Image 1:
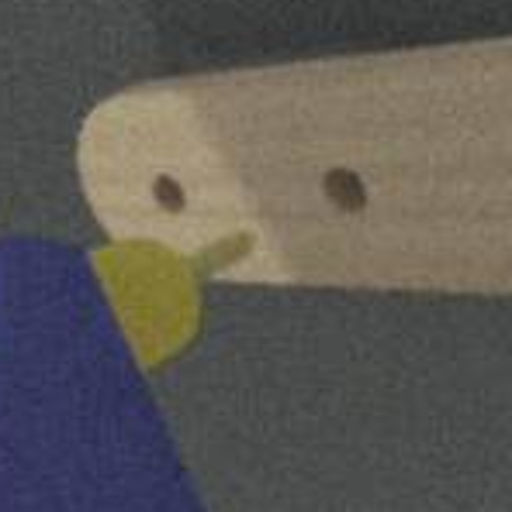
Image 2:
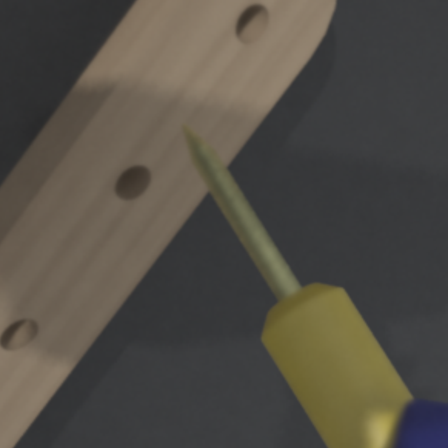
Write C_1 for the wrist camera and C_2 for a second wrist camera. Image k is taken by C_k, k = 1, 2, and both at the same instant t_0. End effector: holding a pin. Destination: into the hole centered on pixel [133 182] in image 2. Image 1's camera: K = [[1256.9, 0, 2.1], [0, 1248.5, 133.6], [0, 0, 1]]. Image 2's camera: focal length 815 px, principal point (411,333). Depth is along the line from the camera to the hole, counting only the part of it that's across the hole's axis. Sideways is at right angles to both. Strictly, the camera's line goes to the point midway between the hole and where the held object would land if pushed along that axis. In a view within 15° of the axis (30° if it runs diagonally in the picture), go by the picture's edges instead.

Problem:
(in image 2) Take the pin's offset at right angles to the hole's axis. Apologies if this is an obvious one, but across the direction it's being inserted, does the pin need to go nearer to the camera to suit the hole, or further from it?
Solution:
further
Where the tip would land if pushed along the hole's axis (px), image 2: (164,108)
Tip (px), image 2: (183,124)
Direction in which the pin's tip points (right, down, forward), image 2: [-0.54, -0.84, 0.10]

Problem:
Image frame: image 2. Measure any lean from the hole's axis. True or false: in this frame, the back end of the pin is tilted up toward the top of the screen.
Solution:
False

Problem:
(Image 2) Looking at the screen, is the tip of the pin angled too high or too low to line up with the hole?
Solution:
Too high
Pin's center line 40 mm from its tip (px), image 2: (367,417)
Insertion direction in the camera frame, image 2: [-0.71, -0.61, 0.35]

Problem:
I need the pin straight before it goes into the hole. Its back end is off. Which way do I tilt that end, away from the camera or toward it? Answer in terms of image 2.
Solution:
Toward the camera.

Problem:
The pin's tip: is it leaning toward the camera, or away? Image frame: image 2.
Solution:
toward
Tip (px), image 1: (255,235)
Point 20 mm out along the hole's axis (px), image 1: (223,280)
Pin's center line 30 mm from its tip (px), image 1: (123,306)
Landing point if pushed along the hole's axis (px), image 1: (276,220)
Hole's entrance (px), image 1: (344,190)
